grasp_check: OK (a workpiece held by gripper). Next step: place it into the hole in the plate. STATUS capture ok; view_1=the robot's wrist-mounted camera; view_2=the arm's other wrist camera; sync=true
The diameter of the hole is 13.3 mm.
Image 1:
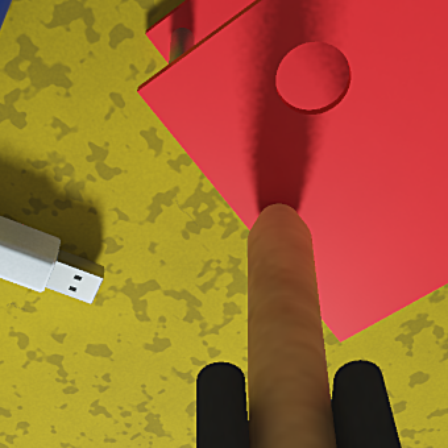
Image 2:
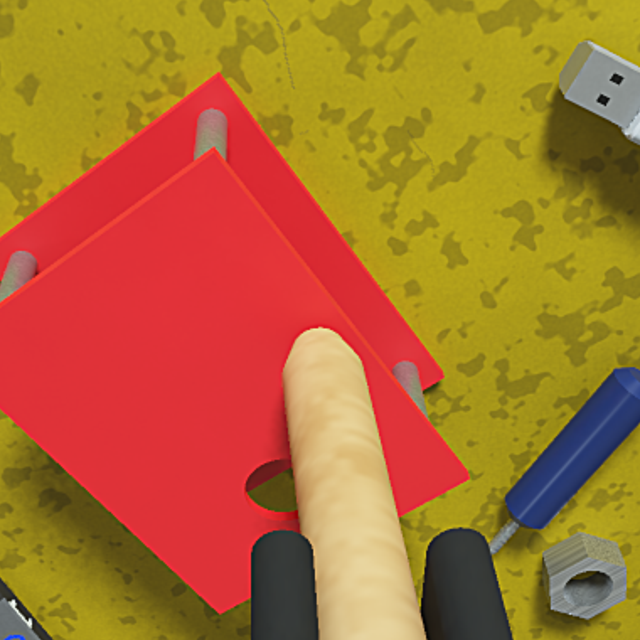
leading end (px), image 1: (278, 222)
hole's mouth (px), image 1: (313, 79)
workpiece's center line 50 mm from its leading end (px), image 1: (288, 390)
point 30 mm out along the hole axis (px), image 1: (335, 153)
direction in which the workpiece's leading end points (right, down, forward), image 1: [0.03, -0.60, 0.80]
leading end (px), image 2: (318, 351)
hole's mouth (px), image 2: (283, 490)
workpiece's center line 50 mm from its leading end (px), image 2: (357, 573)
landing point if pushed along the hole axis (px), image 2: (317, 346)
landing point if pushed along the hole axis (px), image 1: (277, 218)
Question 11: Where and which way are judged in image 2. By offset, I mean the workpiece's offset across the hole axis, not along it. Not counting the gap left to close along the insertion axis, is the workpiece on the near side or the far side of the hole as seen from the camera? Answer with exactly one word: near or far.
near
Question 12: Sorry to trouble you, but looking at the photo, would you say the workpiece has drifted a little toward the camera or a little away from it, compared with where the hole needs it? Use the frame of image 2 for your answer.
toward
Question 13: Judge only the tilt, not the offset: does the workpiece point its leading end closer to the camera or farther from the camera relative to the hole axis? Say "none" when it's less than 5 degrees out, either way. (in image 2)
none
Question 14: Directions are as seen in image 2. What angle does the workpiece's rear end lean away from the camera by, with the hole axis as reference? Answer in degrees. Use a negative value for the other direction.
0.0
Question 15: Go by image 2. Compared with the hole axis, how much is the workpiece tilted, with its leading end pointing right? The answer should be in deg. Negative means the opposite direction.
-2.6
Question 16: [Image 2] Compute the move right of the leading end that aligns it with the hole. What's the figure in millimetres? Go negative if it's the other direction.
-6.9
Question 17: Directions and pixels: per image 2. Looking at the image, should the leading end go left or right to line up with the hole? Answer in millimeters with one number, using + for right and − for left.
-6.9
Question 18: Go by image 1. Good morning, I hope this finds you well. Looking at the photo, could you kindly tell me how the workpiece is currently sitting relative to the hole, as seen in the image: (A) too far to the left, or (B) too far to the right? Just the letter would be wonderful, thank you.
A
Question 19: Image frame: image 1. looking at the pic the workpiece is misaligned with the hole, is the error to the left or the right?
to the left
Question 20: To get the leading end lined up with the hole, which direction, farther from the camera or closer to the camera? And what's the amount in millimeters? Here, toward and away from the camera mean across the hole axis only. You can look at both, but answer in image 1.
closer, 26.0 mm
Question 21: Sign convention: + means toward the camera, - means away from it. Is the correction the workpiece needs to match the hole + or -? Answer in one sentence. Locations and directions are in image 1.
The correction is +.
